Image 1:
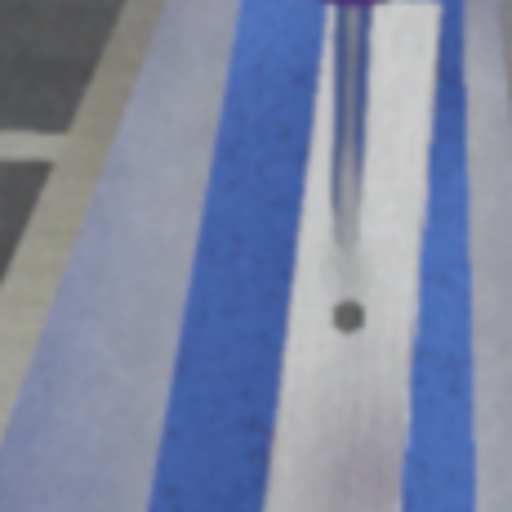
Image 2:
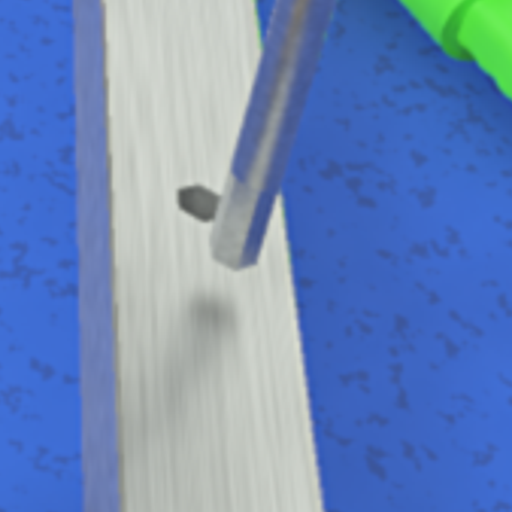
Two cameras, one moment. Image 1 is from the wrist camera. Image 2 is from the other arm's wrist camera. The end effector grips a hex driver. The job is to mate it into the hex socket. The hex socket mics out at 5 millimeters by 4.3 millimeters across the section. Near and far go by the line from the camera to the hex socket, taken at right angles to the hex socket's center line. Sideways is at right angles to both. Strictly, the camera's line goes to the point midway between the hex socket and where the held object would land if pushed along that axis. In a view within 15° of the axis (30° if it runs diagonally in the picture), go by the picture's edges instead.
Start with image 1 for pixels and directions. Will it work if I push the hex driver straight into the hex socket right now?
Not yet. Swing the hex driver's rear end 2 deg to the left, pivoting on its tip. Twist it 3 deg clockwise, as seen from its rear end. Shift the hex driver 9.4 mm toward the viewer. Then slide it straight in.
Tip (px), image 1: (345, 234)
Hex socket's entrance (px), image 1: (348, 316)
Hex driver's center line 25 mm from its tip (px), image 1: (348, 143)
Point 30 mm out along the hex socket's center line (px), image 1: (342, 212)
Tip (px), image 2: (231, 254)
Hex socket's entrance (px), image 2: (201, 203)
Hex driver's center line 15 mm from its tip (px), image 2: (269, 127)
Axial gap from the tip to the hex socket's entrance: 3.4 mm
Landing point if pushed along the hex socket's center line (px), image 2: (222, 281)
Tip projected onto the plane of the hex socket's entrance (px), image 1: (346, 246)
